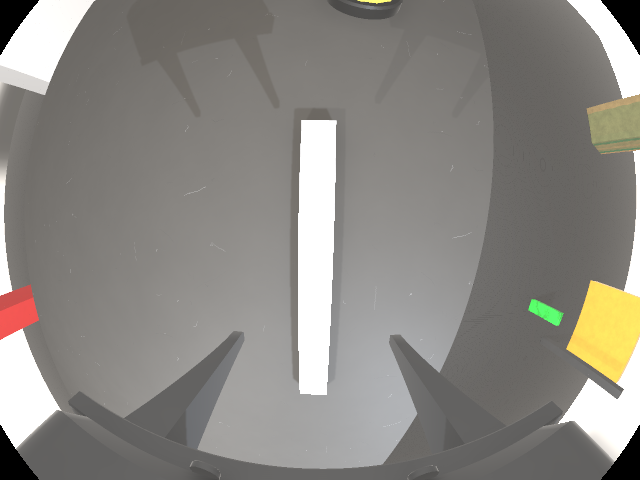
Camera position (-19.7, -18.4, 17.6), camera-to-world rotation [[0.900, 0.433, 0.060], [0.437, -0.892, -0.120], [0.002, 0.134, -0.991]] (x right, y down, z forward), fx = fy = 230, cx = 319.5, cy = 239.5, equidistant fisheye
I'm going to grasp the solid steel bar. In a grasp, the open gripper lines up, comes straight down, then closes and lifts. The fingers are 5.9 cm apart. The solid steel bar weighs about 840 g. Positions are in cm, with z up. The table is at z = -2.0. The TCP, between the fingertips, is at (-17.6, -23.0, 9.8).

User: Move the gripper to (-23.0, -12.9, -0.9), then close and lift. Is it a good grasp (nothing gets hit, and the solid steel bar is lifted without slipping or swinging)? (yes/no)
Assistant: no
